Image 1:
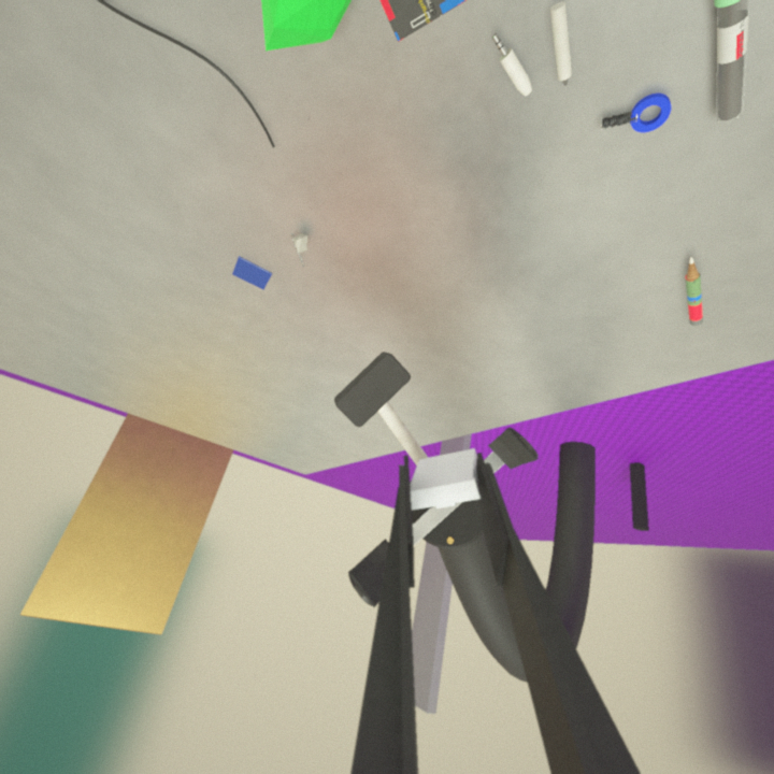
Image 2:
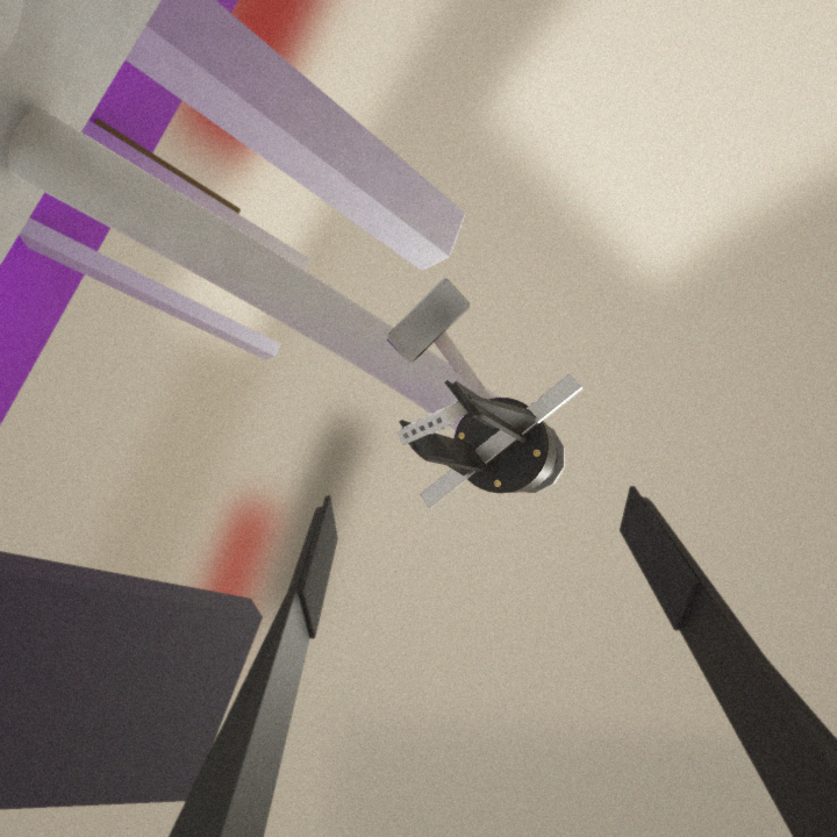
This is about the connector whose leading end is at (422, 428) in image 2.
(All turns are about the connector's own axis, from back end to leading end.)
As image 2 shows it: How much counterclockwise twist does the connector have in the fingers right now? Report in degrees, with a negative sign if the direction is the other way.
-15.4
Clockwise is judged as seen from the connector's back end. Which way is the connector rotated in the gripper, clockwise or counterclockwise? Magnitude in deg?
Counterclockwise, 15.4°
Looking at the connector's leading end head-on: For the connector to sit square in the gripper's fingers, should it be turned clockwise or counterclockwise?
Counterclockwise
